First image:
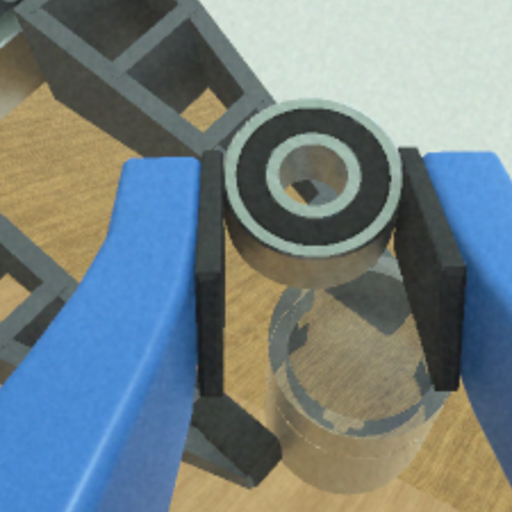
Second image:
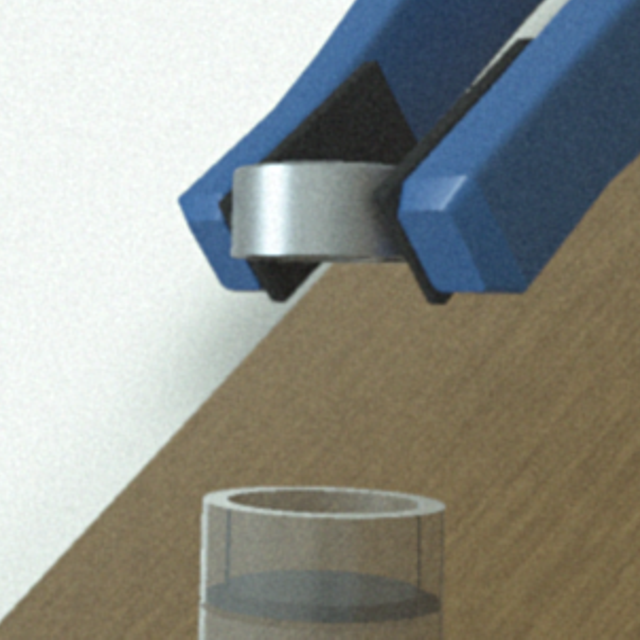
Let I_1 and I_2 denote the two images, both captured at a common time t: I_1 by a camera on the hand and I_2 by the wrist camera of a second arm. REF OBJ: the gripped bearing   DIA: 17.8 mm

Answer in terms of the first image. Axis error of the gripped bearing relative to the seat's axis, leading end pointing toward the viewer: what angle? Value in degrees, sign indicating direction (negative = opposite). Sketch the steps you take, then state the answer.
Leading end at (309, 208)
10 mm back along its center line: (314, 164)
If it were straight, that would be at (314, 164)
The difference has a component of 0.0 px away from the viewer
At about 9.28 px/mm, that's 0.0 / 9.28 = 0.0 mm
Its back end leans asin(0.0 / 10) = 0° that way
=> 0
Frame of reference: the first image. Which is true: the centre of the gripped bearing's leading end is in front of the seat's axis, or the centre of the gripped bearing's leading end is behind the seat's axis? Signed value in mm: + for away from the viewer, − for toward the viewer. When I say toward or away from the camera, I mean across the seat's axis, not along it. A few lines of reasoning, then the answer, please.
The first image: leading end at (309, 208), seat at (364, 342)
The second image: leading end at (329, 259), seat at (323, 501)
Let g be the gap along the axis, d the offset away from the first image's camera, and s the offset to the right in the first image
s ≈ -8.7 mm
In the first image it looks 11.5 mm out along the axis: 0.33 g + 0.94 d + 0.09 s = 11.5
In the second image it looks 21.2 mm out along the axis: 0.99 g - 0.06 d + 0.1 s = 21.2
Solving: g = 22.6 mm, d = 5.1 mm
=> +5.1
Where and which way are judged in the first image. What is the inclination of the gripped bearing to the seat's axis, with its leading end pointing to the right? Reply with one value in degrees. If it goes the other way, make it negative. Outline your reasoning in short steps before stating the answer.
Leading end at (309, 208)
10 mm back along its center line: (314, 164)
If it were straight, that would be at (314, 164)
The difference has a component of 0.0 px to the right
At about 10.45 px/mm, that's 0.0 / 10.45 = 0.0 mm
Its back end leans asin(0.0 / 10) = 0° that way
=> 0
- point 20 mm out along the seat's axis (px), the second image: (328, 289)
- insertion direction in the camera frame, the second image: [-0.03, 0.99, -0.13]
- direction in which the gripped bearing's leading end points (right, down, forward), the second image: [-0.03, 0.99, -0.13]
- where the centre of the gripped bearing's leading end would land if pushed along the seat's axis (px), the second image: (324, 515)
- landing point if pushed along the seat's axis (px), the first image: (301, 287)
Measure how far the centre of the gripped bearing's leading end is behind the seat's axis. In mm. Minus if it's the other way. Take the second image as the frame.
-10.1
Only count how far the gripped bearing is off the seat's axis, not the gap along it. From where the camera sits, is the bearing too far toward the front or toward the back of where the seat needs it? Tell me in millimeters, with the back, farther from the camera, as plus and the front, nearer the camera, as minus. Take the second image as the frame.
-10.1 mm
